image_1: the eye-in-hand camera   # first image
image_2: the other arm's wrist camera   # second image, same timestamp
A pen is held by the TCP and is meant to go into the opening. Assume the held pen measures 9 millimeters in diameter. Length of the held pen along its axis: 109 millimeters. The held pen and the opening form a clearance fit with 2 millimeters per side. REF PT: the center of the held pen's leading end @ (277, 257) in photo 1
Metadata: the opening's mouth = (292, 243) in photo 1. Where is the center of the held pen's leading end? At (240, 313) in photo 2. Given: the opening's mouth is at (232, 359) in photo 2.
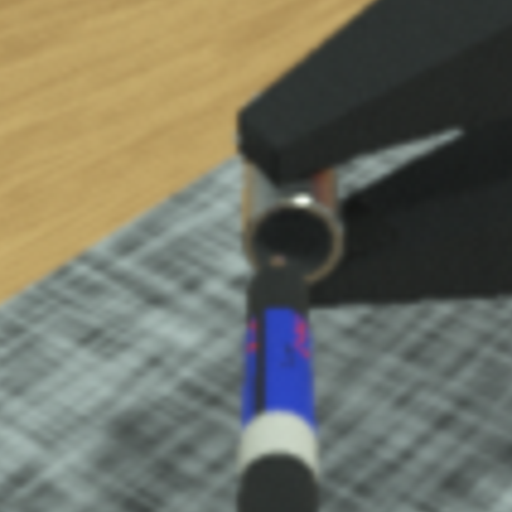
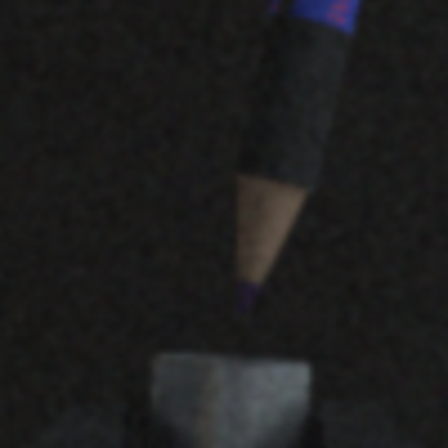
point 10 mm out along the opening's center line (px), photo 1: (293, 276)
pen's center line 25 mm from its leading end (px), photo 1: (277, 319)
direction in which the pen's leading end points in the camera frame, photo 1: [0.02, -0.30, 0.95]
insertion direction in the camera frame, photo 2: [-0.07, 0.98, -0.16]
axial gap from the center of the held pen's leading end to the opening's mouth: 5 mm
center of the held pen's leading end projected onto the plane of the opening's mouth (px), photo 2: (237, 359)
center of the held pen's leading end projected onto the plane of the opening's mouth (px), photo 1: (277, 242)
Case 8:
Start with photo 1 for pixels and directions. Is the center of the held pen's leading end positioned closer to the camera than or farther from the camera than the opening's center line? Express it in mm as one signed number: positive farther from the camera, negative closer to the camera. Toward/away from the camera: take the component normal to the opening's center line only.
0
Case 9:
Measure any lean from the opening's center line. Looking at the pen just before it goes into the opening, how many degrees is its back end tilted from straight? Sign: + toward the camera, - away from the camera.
+10°
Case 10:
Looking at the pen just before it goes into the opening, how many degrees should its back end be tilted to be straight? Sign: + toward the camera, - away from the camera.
-10°
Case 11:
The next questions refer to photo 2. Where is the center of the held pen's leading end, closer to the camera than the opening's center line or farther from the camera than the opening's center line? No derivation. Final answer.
farther
